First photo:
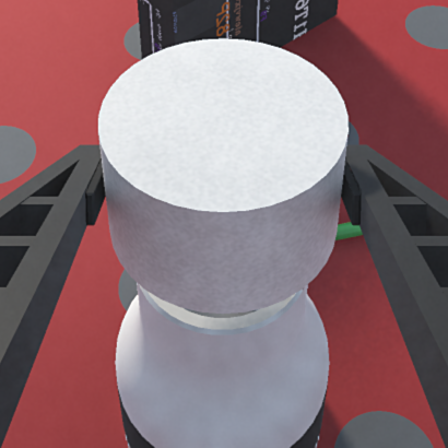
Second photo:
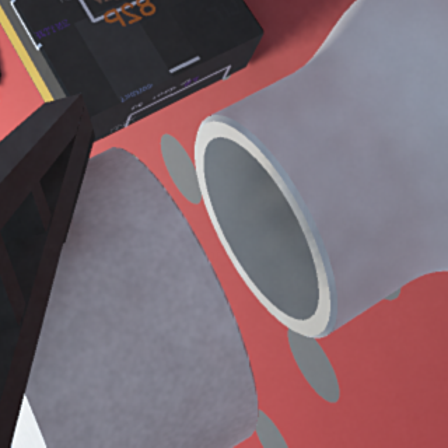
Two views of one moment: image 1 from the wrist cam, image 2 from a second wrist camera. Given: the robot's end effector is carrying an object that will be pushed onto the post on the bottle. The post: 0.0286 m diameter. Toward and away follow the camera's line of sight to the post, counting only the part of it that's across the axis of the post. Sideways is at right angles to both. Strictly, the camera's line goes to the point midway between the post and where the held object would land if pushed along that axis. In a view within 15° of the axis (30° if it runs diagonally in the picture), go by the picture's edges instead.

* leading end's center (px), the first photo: (223, 217)
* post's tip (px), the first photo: (222, 253)
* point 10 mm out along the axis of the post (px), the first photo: (222, 215)
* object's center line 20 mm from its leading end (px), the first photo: (223, 121)
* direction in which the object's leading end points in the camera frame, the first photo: [0.00, 0.79, 0.61]
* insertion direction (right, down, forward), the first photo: [0.00, 0.76, 0.65]
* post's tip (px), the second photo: (258, 228)
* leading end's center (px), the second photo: (176, 288)
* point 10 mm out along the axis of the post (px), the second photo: (187, 269)
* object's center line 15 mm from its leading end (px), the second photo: (53, 355)
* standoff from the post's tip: 13 mm
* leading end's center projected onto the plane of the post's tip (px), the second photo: (269, 233)
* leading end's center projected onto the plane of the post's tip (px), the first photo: (223, 267)
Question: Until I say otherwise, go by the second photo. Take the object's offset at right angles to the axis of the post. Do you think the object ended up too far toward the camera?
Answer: Yes
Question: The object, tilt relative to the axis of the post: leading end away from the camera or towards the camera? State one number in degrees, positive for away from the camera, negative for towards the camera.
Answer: -3
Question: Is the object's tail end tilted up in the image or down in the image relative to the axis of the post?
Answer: up
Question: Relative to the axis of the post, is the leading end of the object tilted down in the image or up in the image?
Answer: down
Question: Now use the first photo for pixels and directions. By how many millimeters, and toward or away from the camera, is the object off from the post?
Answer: 3 mm toward the camera.
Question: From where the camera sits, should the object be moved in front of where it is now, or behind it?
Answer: behind
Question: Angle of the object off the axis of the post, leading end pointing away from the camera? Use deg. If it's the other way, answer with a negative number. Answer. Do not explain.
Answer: -3
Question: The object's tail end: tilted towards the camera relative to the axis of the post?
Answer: no
